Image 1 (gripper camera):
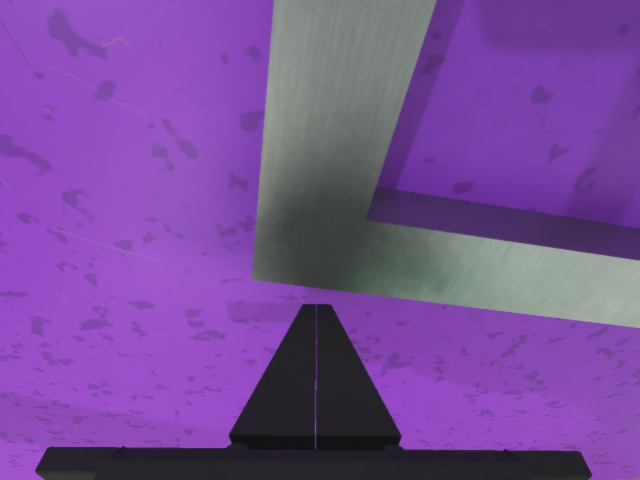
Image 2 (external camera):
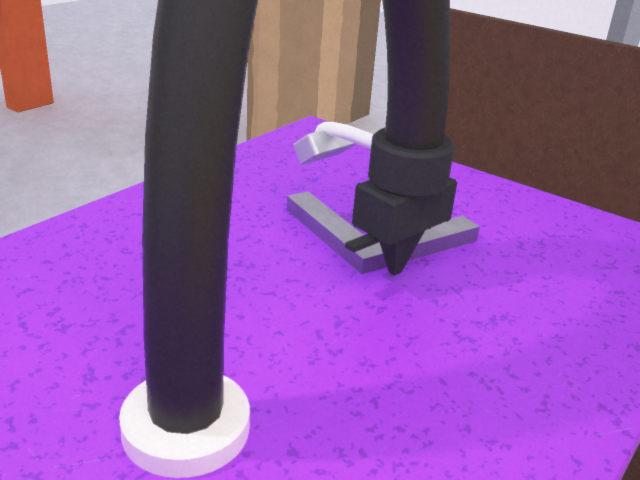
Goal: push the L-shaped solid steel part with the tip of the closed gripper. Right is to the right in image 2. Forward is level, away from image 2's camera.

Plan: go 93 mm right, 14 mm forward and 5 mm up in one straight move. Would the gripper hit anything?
No.
